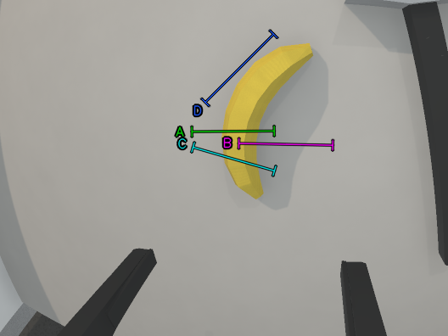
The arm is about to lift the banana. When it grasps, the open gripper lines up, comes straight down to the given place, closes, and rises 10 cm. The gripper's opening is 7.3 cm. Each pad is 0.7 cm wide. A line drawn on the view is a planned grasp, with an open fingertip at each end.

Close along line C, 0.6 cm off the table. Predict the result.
It's held firmly, and lifts cleanly.
